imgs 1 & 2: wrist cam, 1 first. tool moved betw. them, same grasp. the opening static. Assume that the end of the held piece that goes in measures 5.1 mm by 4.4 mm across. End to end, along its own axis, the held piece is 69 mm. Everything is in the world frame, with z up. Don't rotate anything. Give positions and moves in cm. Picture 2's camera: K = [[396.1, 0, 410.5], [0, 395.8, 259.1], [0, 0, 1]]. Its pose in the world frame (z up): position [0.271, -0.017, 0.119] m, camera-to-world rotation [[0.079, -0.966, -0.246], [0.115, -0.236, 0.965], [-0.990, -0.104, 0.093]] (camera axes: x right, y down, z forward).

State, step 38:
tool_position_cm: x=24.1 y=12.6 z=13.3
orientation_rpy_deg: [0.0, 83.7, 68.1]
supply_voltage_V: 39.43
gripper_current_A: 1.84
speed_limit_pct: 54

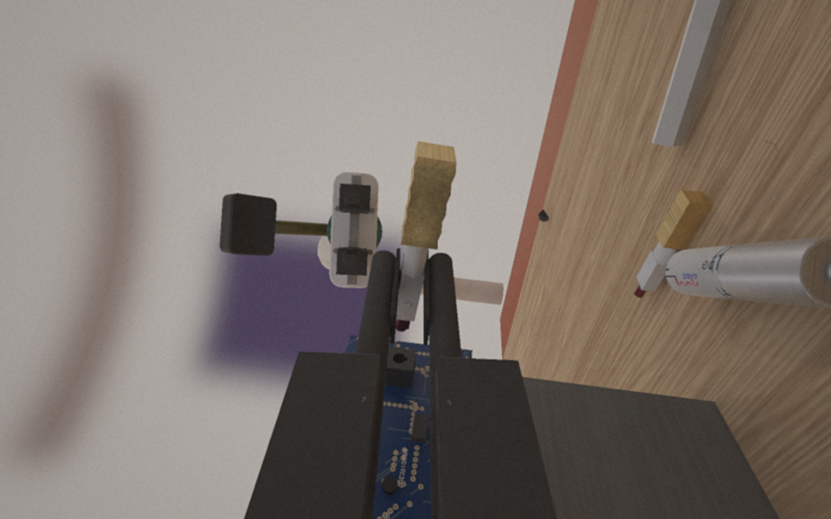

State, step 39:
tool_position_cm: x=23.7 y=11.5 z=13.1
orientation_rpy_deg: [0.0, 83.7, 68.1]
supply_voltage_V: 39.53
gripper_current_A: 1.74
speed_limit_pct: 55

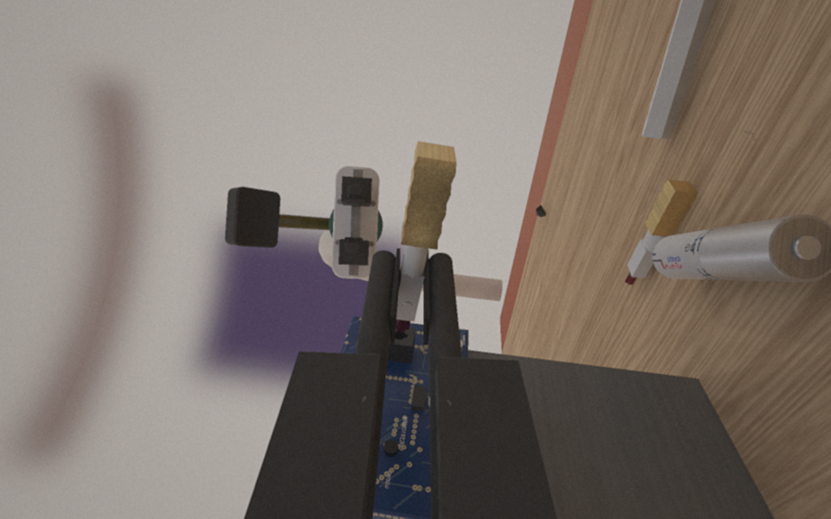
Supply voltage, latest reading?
39.53 V
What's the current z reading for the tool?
13.1 cm
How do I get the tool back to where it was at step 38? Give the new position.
x=24.1 y=12.6 z=13.3
